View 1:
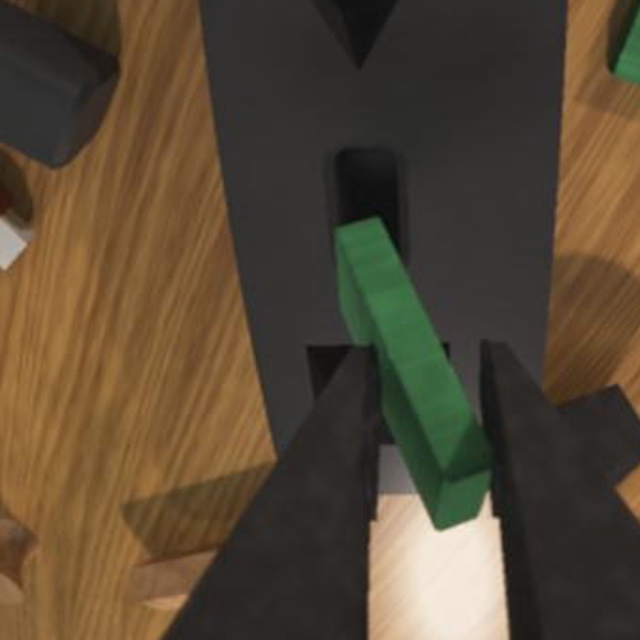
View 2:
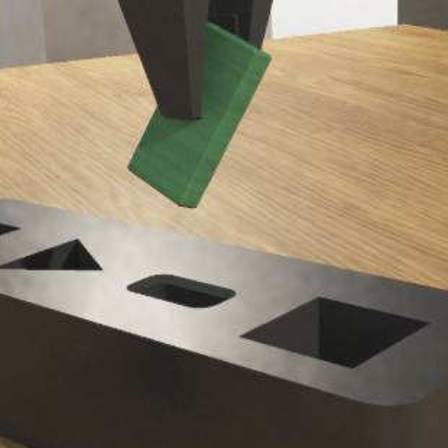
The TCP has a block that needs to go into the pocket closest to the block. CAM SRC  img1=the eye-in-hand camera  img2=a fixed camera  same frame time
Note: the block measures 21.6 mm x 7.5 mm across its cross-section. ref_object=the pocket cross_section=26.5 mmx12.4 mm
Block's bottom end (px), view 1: (357, 262)
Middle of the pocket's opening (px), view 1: (367, 212)
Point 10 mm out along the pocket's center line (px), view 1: (364, 237)
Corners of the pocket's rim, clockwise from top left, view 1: (331, 152), (395, 150), (401, 268), (341, 269)
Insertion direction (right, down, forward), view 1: [-0.04, -0.50, 0.86]
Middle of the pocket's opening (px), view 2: (180, 290)
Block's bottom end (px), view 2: (160, 189)
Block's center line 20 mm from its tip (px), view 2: (194, 121)
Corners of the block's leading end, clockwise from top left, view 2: (128, 170), (142, 173), (193, 208), (179, 206)
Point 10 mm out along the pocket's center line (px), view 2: (178, 254)
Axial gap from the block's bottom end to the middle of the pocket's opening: 27.0 mm
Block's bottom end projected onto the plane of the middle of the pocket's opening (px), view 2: (166, 286)
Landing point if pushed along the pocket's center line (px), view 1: (366, 189)
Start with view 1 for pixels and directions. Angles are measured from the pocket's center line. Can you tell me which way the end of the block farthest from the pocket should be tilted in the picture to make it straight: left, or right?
Left
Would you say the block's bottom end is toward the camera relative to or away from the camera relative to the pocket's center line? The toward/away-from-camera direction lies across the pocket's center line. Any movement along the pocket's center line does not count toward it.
Toward
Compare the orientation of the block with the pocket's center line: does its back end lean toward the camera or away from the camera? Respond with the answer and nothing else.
Away
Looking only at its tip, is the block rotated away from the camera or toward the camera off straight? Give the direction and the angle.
Toward the camera, 17.5°
